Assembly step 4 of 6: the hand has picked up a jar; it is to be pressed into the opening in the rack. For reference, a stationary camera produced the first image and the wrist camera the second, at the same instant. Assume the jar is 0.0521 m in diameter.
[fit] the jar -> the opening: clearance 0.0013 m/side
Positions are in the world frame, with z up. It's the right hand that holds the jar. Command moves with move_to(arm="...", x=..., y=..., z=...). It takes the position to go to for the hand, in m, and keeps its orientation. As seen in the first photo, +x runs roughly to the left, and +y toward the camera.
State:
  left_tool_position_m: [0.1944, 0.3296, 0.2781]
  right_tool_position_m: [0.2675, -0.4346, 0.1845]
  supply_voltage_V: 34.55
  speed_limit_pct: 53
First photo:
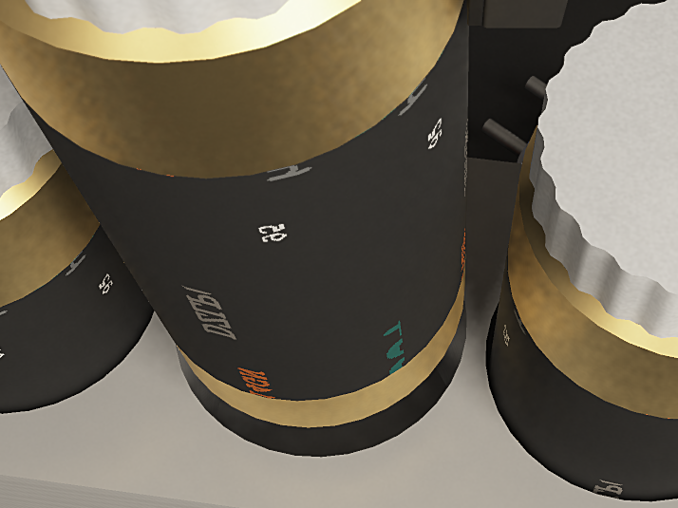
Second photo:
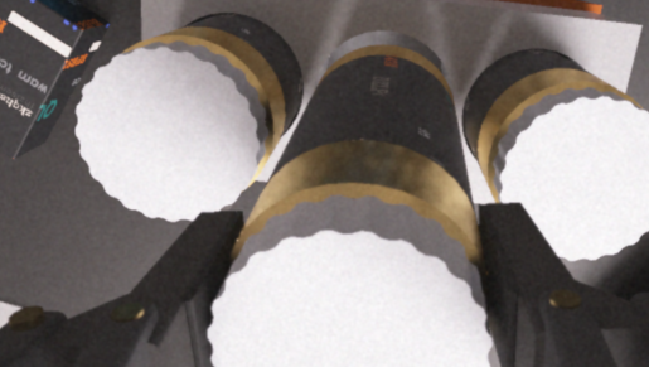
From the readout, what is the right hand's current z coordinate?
0.1845
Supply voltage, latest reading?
34.55 V
